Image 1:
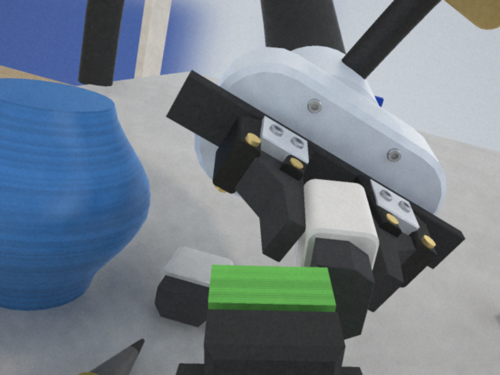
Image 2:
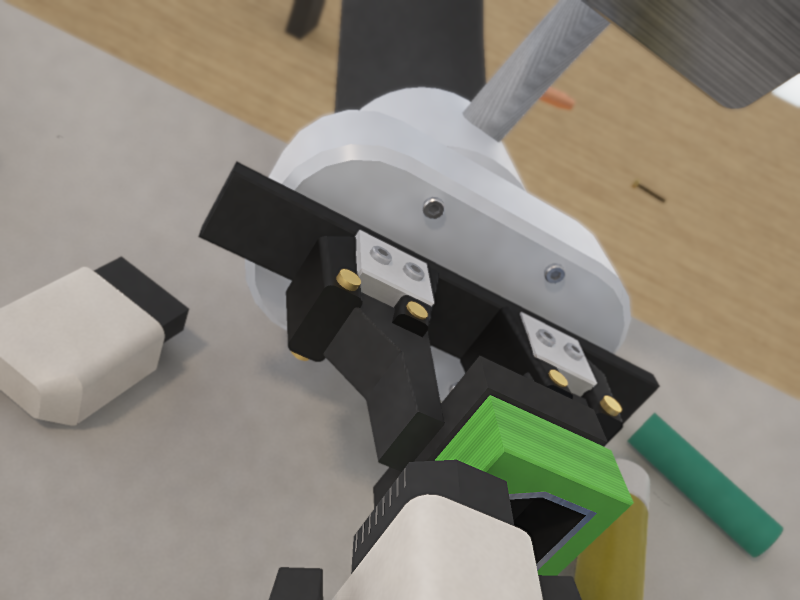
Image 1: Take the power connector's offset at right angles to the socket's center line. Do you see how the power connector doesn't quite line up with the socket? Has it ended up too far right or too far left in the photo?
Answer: It's ended up too far right.
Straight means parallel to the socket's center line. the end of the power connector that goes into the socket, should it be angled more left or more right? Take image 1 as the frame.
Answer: right
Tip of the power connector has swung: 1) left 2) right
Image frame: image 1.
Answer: 1
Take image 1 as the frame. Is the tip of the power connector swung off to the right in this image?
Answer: No.
